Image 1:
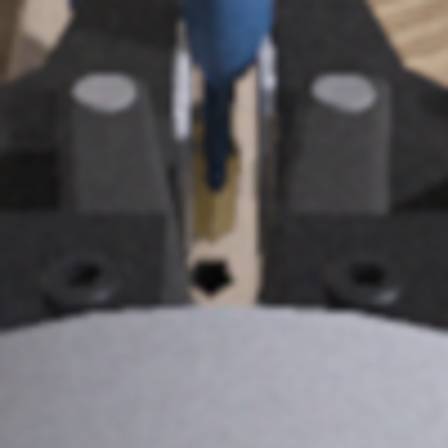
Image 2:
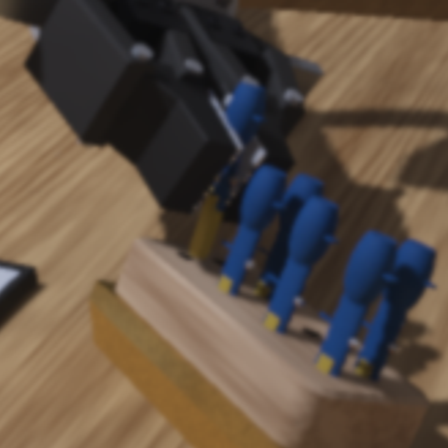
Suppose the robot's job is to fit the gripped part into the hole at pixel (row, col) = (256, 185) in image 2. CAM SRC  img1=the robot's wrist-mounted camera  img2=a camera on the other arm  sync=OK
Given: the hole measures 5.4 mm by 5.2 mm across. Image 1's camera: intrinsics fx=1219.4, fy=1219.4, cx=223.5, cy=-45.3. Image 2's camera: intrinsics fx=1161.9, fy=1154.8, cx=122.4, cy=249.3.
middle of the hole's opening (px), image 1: [210, 276]
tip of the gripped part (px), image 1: [211, 230]
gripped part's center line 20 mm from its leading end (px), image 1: [218, 123]
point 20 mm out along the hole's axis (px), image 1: [210, 166]
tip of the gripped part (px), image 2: [197, 256]
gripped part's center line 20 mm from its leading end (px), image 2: [222, 180]
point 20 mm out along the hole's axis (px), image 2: [213, 183]
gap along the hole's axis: 2.0 mm
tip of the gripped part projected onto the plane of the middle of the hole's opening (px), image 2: [194, 264]
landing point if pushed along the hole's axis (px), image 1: [211, 240]
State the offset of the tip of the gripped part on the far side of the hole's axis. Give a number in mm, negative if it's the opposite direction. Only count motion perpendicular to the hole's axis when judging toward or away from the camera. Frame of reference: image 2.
-3.5
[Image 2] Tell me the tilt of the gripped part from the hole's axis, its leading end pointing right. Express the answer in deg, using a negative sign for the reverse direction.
+3
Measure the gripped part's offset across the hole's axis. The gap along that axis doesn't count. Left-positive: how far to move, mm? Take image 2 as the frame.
2.7 mm
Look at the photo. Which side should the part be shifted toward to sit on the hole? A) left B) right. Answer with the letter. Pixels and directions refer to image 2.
A
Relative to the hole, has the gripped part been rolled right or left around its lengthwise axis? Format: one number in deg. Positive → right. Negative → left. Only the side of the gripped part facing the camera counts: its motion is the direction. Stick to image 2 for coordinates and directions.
0
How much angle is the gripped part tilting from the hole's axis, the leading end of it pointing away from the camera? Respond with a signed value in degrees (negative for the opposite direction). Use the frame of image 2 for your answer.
0
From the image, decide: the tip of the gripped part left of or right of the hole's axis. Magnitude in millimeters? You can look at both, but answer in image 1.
0.1 mm right
